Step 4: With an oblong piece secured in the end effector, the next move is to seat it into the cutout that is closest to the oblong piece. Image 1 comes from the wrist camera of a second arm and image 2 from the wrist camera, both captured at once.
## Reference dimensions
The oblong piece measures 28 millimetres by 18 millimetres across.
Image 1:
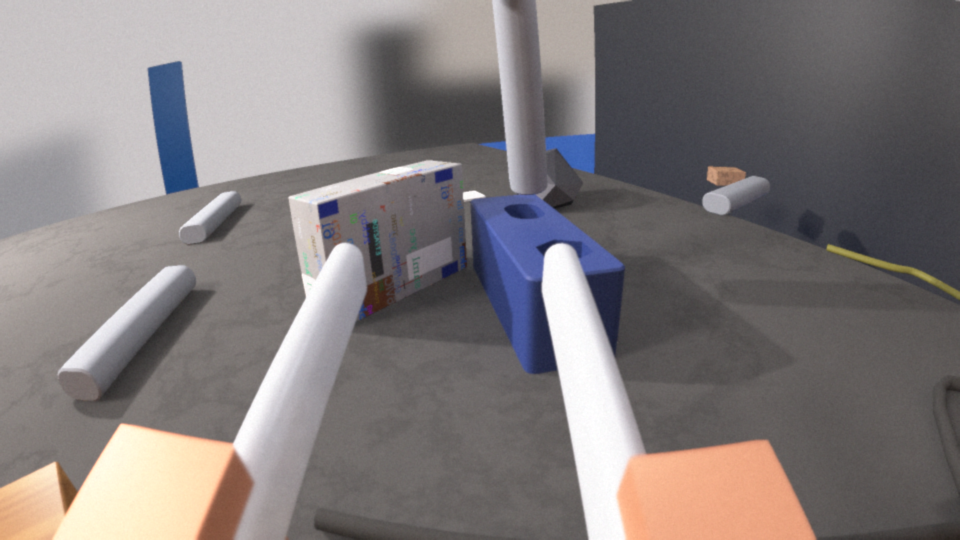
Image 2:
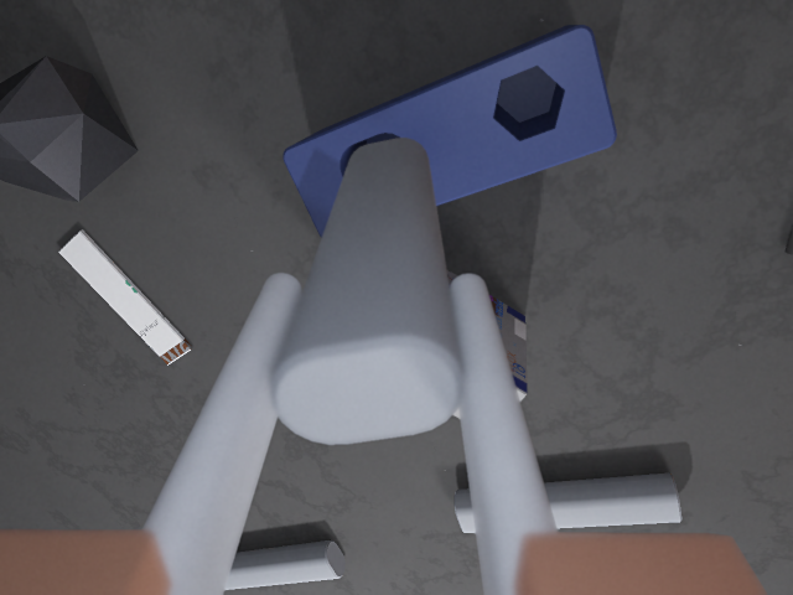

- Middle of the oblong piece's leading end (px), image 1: (528, 184)
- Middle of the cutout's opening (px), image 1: (524, 211)
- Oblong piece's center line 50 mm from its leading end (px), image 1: (521, 85)
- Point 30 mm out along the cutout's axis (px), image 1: (523, 154)
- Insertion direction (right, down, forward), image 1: [0.04, 0.92, 0.38]
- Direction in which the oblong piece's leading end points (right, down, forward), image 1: [0.11, 0.83, 0.54]
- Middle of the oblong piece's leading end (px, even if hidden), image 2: (388, 166)
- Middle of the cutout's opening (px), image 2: (375, 163)
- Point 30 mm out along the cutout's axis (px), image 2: (353, 184)
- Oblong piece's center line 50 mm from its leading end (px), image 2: (383, 218)
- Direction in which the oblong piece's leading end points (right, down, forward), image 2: [0.01, -0.49, 0.87]
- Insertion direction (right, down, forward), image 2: [0.20, -0.45, 0.87]
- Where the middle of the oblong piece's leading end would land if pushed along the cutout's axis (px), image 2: (398, 155)
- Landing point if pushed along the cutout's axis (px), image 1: (528, 216)
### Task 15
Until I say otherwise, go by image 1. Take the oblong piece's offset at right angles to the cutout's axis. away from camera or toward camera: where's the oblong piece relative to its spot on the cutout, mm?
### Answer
toward camera, 9 mm
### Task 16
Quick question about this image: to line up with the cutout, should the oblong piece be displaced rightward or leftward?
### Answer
It should be displaced leftward.
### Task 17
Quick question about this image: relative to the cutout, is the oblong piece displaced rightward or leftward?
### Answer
It's displaced rightward.
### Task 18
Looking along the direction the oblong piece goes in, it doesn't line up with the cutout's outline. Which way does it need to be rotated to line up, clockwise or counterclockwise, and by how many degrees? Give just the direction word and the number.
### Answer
counterclockwise 11
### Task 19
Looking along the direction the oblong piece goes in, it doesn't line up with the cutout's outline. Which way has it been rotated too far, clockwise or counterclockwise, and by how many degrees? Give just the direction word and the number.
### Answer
clockwise 11
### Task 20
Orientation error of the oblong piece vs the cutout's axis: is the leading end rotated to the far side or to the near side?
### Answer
Far side
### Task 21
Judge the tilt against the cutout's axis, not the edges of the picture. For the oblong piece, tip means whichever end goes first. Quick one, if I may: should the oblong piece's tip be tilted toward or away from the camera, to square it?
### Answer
Toward
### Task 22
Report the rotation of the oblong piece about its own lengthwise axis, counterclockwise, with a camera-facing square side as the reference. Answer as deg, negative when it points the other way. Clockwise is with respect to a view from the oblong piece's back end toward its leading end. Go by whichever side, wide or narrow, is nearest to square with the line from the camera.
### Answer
5
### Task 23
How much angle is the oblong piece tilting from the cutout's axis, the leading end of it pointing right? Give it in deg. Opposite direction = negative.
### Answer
3
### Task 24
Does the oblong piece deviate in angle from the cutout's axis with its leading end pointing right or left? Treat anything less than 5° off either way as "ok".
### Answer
ok
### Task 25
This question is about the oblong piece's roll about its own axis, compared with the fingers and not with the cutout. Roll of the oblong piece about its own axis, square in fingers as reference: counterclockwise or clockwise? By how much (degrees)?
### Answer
Counterclockwise, 11°
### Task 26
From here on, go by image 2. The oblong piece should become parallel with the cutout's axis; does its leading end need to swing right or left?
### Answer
Right
